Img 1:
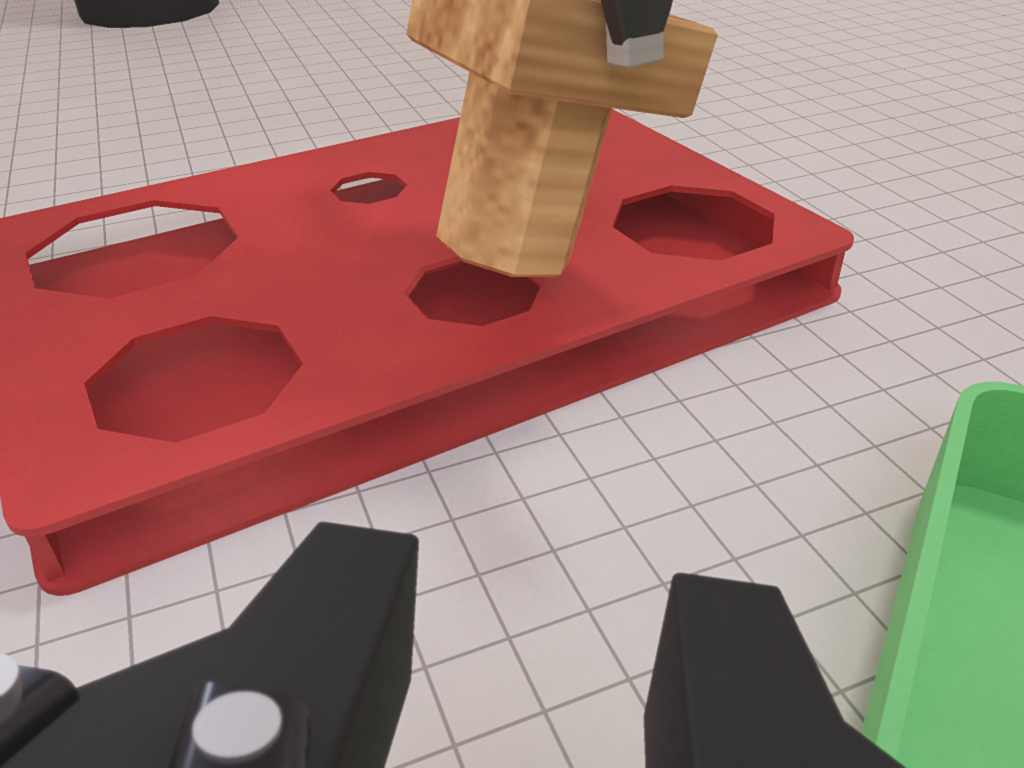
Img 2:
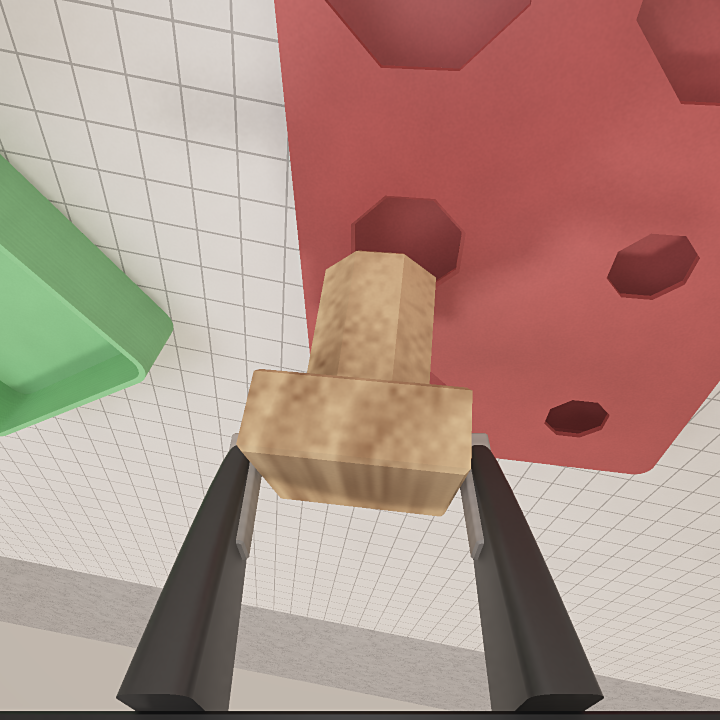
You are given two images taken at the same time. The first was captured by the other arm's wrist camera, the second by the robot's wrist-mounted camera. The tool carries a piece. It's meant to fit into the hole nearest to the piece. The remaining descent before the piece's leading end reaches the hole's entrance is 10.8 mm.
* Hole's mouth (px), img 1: [475, 287]
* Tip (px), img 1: [503, 252]
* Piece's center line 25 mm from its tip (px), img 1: [528, 147]
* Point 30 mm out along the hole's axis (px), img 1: [469, 170]
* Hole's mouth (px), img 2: [406, 249]
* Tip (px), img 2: [380, 283]
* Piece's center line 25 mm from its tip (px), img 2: [371, 362]
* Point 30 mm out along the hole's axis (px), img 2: [396, 316]
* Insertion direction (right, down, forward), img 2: [0.14, -0.71, 0.69]
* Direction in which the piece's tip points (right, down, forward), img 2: [0.12, -0.88, 0.45]
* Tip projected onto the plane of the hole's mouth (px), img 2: [384, 261]
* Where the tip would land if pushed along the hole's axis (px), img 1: [504, 292]

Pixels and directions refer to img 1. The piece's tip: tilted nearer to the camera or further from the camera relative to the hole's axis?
Nearer

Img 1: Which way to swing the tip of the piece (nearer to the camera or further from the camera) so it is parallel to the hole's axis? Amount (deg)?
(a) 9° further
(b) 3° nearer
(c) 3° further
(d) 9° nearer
a

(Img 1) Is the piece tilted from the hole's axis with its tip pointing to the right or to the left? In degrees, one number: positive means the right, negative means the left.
-15

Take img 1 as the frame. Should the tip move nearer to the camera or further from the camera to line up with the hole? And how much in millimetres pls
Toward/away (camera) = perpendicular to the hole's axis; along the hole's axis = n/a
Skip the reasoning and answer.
3 mm further

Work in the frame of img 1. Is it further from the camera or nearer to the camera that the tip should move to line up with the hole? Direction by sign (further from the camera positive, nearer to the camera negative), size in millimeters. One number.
3

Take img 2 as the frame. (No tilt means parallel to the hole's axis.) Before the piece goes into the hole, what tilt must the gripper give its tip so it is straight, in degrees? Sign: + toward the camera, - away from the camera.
-17°

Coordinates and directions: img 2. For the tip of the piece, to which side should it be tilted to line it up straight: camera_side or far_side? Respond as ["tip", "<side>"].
["tip", "far_side"]
